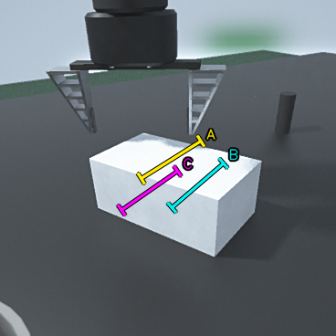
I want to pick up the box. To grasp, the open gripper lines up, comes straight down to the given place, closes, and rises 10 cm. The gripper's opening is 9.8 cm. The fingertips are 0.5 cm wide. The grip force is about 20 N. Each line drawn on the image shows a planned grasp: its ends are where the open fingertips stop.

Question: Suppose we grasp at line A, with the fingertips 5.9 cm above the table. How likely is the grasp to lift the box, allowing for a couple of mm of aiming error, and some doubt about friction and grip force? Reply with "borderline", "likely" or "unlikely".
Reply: unlikely
